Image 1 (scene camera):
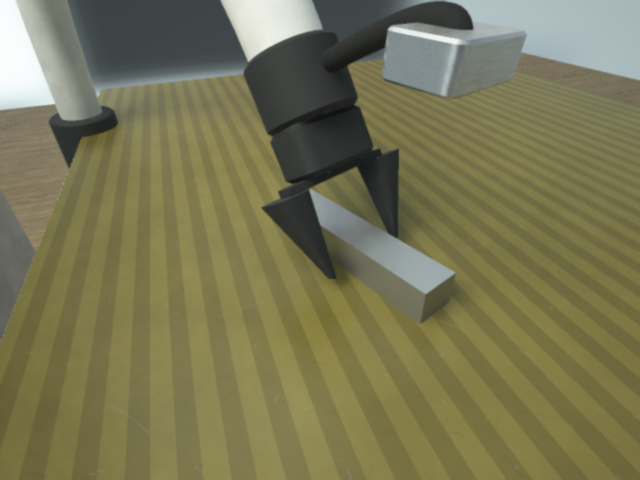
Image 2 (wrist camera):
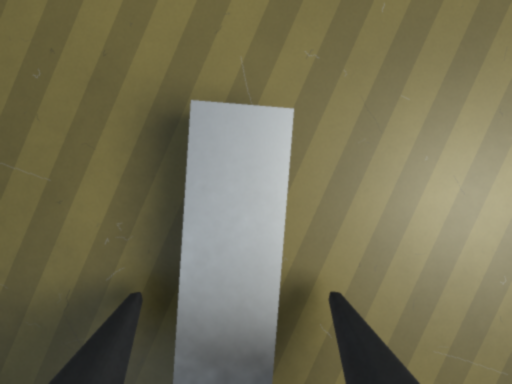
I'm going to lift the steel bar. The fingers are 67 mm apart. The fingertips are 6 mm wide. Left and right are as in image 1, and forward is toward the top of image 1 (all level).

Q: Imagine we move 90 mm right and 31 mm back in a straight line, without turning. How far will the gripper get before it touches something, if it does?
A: About 40 mm
